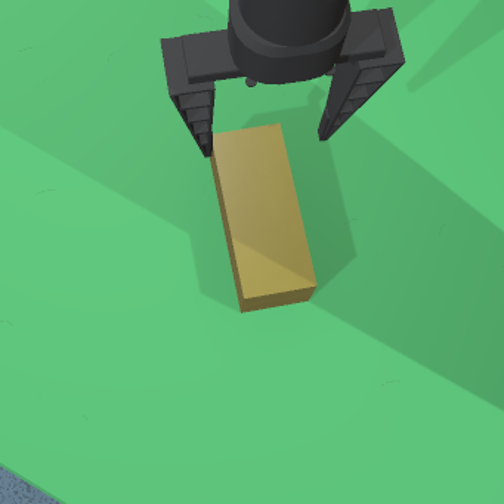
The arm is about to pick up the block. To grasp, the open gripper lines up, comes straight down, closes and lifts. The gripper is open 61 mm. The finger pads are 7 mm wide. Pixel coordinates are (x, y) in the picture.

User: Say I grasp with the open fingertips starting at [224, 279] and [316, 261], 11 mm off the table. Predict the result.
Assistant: It's held firmly, and lifts cleanly.
